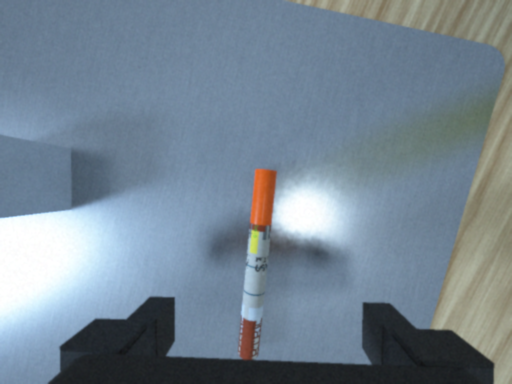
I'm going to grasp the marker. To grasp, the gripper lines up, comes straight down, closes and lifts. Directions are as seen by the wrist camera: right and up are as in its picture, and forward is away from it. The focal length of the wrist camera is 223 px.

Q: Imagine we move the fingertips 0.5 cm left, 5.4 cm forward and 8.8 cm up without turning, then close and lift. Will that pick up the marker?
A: Yes.
